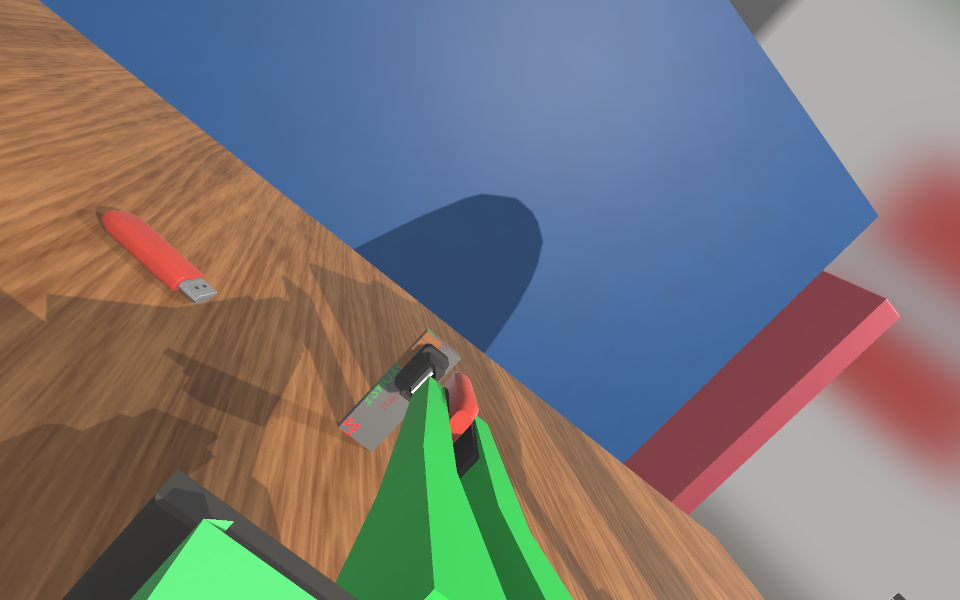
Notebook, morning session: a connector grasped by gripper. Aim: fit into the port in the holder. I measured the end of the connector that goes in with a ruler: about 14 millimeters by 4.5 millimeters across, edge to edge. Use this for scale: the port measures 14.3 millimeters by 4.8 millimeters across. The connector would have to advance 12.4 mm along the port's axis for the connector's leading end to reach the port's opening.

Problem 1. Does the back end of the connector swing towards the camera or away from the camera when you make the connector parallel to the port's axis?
Away

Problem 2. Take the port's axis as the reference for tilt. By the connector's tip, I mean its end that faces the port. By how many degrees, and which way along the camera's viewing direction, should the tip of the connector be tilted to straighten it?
10° toward the camera

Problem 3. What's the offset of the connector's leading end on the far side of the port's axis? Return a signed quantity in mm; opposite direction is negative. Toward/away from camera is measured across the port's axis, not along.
-2.5

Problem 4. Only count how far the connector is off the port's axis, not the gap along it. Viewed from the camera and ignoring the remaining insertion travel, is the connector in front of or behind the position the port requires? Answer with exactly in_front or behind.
in_front

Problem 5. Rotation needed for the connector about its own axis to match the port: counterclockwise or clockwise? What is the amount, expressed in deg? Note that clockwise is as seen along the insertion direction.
0 degrees

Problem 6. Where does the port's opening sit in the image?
(422, 383)

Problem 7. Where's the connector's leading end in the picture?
(447, 389)

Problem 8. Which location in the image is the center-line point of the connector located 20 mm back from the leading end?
(449, 404)

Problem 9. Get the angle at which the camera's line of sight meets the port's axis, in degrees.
24

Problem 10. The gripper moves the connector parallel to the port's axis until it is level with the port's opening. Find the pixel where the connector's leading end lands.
(445, 375)

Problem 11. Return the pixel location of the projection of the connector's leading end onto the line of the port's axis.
(422, 397)

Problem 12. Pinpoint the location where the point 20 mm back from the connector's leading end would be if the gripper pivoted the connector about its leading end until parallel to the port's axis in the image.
(450, 414)
